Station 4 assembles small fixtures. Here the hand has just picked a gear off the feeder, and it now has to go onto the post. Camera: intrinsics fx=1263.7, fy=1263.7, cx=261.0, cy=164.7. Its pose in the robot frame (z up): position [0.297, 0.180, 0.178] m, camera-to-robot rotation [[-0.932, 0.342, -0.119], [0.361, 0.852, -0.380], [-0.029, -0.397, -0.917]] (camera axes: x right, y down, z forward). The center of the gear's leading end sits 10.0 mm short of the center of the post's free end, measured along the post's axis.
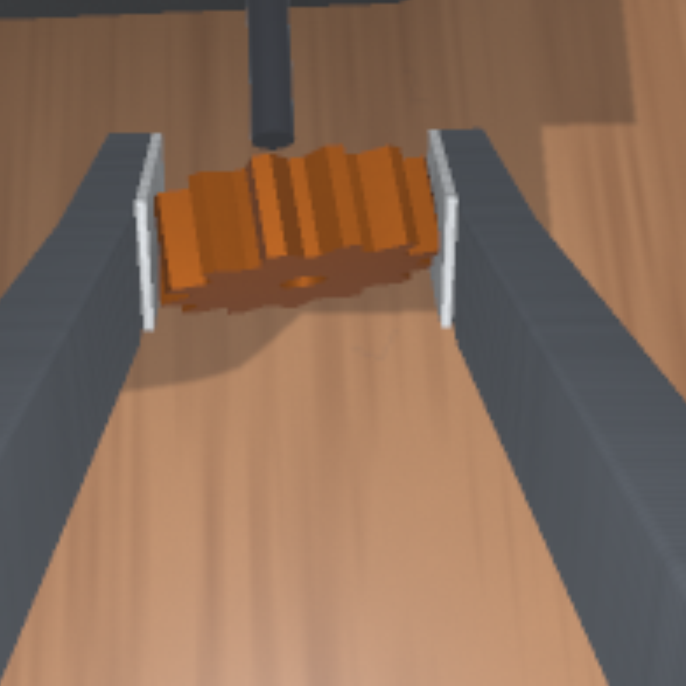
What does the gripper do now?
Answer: Tilt the gear's rear end 7° left and 7° to the near side, pivoting on its leading end. Shift the gear 1.5 mm left and 8.7 mm to the far side. Then slide it straight on.
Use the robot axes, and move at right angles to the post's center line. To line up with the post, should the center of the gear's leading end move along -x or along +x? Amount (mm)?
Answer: +x, 1.4 mm
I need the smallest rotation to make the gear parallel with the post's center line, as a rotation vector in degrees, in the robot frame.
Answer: [7, -2, -7]
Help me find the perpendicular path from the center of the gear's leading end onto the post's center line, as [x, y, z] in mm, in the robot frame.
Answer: [1.4, -0.5, -8.7]
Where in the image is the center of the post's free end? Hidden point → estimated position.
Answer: [273, 140]
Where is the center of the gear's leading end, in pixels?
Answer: [287, 190]
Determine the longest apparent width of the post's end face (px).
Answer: 43 px
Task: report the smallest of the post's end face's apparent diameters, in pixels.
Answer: 18 px
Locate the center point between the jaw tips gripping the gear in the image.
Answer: [295, 191]
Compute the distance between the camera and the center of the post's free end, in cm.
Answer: 14.9 cm
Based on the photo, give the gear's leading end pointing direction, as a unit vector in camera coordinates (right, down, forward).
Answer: [-0.16, -0.95, 0.28]
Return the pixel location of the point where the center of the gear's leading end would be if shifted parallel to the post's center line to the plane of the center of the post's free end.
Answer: [284, 107]
